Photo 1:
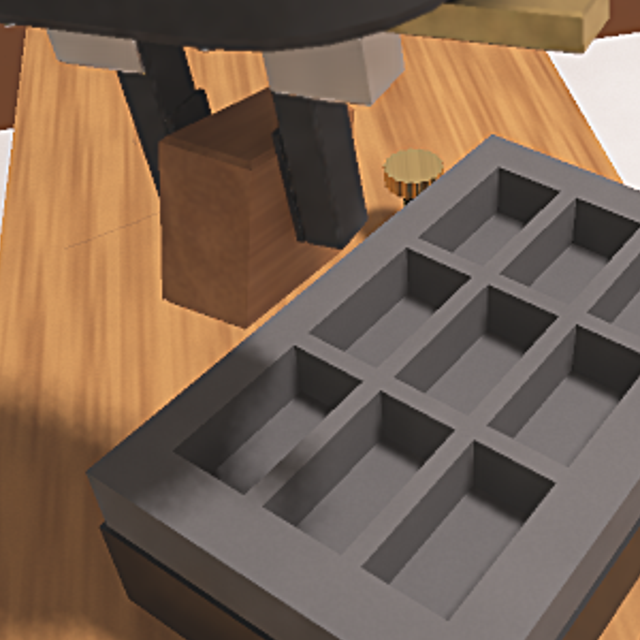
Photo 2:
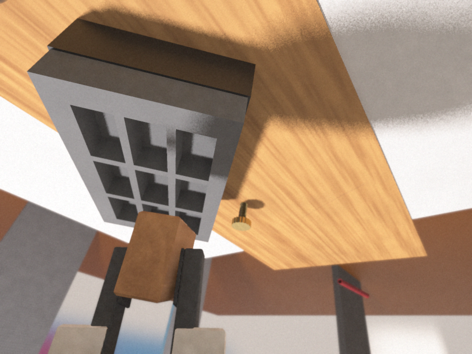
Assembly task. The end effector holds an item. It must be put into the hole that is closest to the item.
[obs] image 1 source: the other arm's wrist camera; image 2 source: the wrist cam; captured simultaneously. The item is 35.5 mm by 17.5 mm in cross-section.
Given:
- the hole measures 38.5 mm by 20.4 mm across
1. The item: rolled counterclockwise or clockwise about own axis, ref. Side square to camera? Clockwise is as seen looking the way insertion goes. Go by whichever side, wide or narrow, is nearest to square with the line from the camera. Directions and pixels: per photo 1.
clockwise

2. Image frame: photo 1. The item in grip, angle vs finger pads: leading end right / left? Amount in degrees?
8 deg left

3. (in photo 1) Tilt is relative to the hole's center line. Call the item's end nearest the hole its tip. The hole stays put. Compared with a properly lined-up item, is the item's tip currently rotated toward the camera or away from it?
The tip is rotated 9° toward the camera.

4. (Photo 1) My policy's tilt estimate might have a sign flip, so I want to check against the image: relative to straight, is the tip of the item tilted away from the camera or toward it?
The tip is tilted toward the camera.

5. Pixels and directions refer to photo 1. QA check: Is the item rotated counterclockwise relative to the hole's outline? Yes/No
Yes
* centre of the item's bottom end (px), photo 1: (257, 277)
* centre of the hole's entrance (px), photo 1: (270, 415)
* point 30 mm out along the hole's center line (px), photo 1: (251, 313)
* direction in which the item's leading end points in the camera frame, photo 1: [-0.14, 0.84, 0.53]
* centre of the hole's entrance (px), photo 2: (194, 158)
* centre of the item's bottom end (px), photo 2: (171, 222)
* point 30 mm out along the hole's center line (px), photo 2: (180, 205)
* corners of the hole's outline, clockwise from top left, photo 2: (175, 129), (216, 138), (208, 181), (175, 174)
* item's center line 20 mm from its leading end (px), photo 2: (159, 267)
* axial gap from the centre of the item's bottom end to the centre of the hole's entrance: 39.1 mm
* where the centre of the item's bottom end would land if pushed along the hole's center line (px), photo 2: (190, 159)
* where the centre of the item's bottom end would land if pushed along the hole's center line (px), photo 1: (282, 413)
